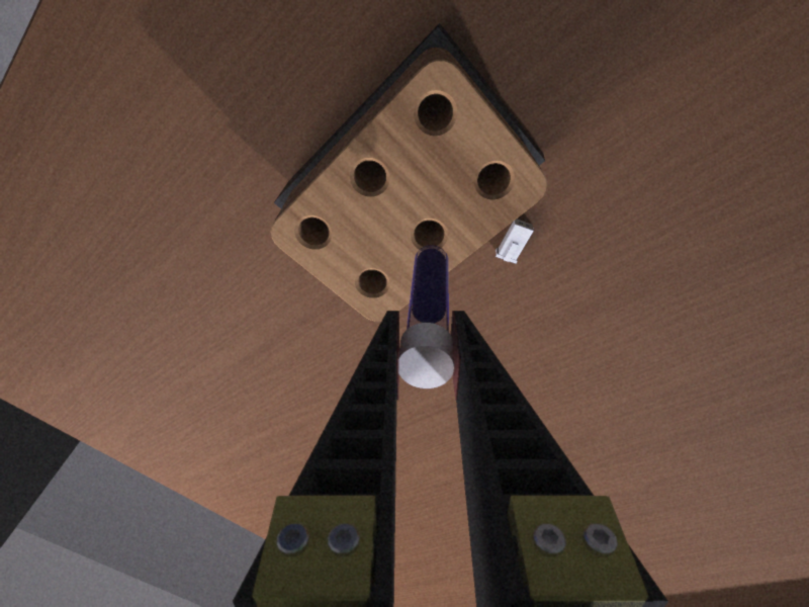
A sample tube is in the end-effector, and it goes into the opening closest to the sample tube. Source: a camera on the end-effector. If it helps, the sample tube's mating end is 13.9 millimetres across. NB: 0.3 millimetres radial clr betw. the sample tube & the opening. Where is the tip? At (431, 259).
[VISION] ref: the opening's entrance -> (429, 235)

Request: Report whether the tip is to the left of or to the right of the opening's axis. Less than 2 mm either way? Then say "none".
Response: none
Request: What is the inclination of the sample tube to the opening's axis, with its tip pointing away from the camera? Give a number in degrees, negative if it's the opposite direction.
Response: 1
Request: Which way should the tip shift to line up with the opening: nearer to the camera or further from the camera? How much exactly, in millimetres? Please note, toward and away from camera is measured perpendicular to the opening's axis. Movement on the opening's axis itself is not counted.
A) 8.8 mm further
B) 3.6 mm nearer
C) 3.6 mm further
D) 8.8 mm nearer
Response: C
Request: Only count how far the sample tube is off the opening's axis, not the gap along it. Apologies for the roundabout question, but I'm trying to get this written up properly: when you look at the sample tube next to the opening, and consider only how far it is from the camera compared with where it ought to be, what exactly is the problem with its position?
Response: It's too close to the camera
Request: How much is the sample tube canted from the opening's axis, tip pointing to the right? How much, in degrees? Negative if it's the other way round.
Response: 3
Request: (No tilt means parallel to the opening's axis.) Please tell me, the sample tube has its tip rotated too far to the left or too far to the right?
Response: Too far to the right.
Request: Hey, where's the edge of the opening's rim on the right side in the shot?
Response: (444, 234)
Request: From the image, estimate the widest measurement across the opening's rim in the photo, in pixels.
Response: 31
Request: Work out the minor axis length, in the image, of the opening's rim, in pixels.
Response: 28
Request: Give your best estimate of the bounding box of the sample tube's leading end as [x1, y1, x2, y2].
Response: [416, 245, 446, 272]
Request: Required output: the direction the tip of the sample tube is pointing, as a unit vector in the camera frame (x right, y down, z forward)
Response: [0.07, -0.56, 0.83]
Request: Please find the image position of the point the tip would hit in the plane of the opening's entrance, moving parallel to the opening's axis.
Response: (429, 228)
